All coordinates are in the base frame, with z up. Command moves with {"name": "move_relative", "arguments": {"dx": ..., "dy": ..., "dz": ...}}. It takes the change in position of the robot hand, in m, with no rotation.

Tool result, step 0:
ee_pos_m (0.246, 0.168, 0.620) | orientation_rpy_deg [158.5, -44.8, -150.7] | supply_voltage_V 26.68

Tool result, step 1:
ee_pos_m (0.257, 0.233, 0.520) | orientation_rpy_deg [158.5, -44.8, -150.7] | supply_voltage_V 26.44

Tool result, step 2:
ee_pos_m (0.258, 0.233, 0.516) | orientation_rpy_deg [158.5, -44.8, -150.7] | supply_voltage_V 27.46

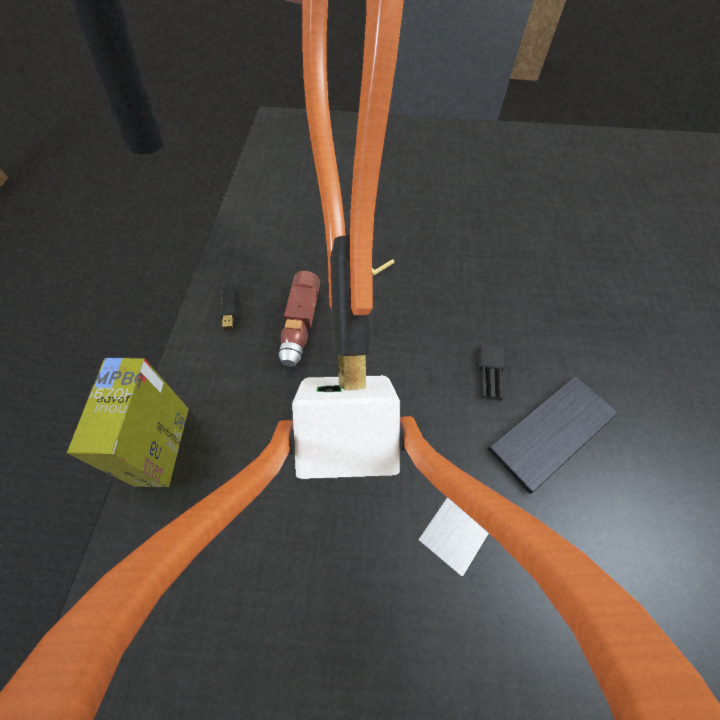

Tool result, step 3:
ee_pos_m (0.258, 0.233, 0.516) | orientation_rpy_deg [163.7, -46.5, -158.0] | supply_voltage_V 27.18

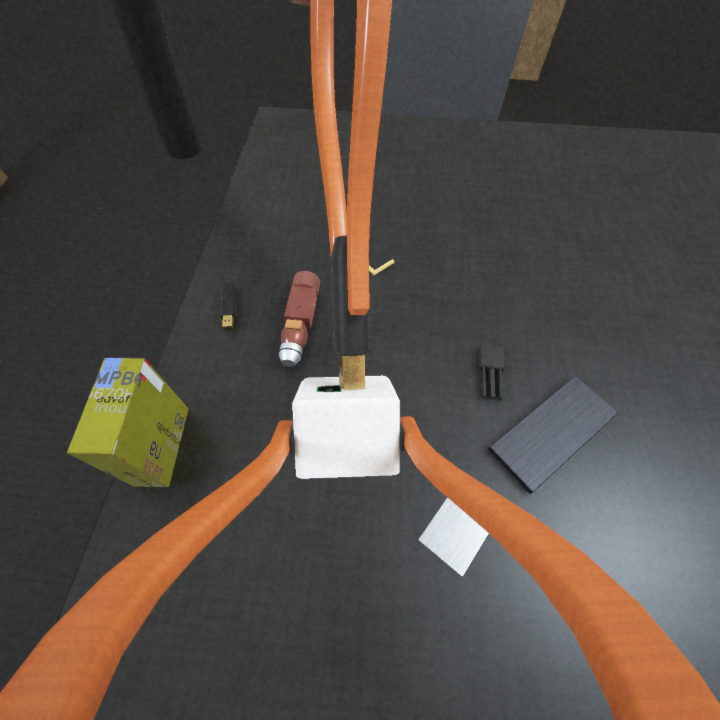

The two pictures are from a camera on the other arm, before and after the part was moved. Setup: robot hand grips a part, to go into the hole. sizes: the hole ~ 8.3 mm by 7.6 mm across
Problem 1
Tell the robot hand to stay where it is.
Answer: {"name": "move_relative", "arguments": {"dx": 0.000, "dy": 0.000, "dz": 0.000}}
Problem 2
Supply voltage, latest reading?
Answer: 27.18 V
